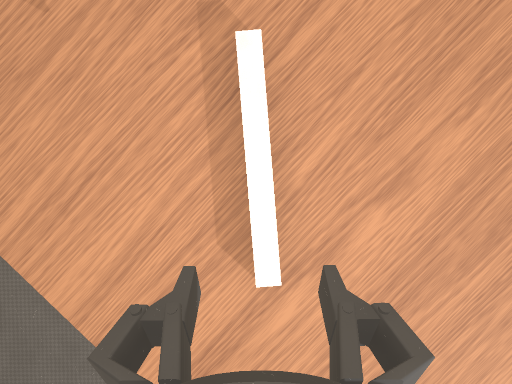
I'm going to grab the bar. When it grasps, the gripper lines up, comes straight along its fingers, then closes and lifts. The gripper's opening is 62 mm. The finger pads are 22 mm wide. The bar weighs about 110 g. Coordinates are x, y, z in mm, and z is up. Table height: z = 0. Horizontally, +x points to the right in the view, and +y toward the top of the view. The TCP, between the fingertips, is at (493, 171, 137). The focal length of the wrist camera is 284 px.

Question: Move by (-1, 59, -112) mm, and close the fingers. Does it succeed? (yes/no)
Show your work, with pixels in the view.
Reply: Open fingertips: (223, 173) and (292, 172)
Their height above the table: 25 mm
Way in: clear.
The fingers overlap it by 5 mm from their tips.
Width at the pads: 23 mm
Once gripped, the pads press on it about 5° from head-on.
Weight: about 110 g
Center of mass: (258, 160)
The pads can hold that.
Answer: yes

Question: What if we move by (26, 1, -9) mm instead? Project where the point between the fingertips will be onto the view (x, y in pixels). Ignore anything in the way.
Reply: (306, 272)

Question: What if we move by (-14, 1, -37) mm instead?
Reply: (237, 259)
